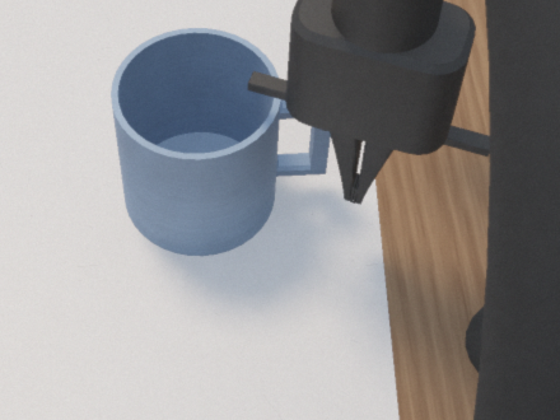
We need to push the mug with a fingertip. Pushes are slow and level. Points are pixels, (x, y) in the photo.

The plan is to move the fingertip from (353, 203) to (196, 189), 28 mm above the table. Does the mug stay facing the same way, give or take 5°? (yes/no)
no
